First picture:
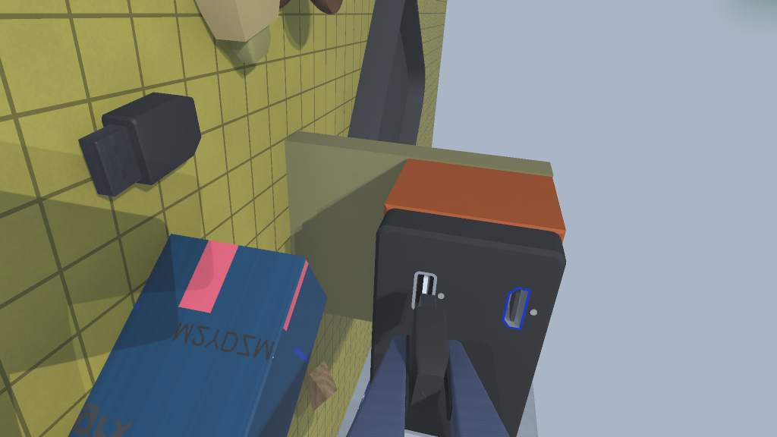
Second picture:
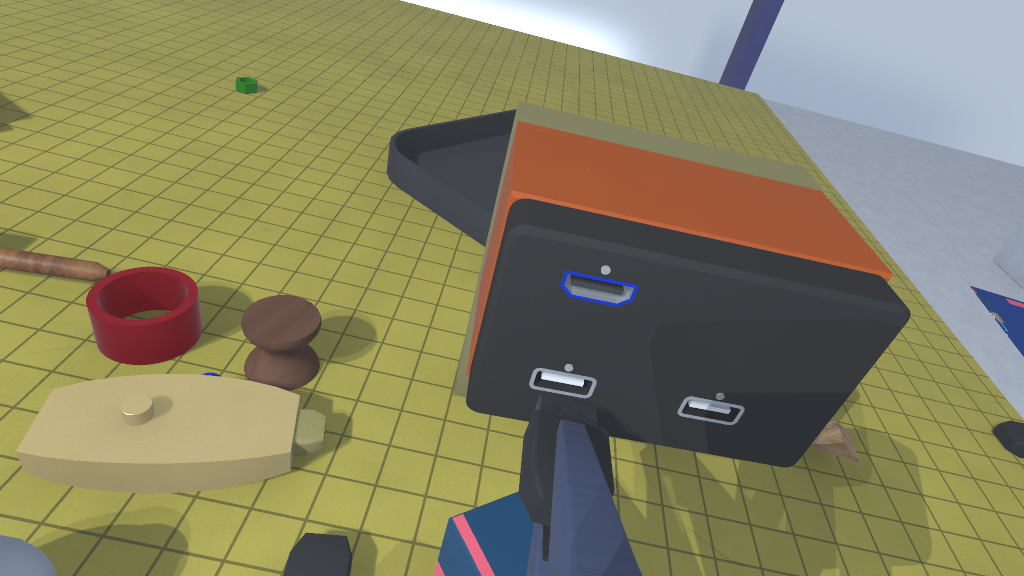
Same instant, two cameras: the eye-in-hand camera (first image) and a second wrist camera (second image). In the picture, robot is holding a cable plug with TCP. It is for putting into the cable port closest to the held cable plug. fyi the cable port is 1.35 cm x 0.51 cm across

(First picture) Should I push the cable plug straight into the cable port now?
Not yet. Tilt the cable plug's rear end 9 degrees left and 5 degrees to the far side, pivoting on its leading end. Roll it 5 degrees counterclockwise, as seen from its rear end. Shift the cable plug 1.5 mm left. Then slide it straight in.
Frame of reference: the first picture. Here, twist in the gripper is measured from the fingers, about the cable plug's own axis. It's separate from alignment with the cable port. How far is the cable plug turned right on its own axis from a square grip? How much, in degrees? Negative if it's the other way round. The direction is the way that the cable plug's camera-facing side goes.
5
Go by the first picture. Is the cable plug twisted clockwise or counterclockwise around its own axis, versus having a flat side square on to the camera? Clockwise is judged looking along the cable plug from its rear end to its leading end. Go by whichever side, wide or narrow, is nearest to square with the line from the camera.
clockwise
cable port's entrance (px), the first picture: (424,292)
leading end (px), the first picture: (424,311)
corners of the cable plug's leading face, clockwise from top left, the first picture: (420,292), (435,294), (427,329), (413,327)
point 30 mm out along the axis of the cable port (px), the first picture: (406,363)
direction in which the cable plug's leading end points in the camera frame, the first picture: [0.05, -0.41, 0.91]
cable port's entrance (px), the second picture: (562,383)
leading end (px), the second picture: (565,407)
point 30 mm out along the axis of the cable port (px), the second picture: (567,492)
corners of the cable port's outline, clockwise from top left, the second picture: (537,370), (593,380), (587,395), (532,385)
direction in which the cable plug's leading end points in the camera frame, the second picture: [0.07, -0.43, 0.90]
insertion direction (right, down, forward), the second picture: [0.03, -0.58, 0.81]
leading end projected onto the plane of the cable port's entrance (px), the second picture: (564,378)
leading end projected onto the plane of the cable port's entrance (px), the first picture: (428,293)
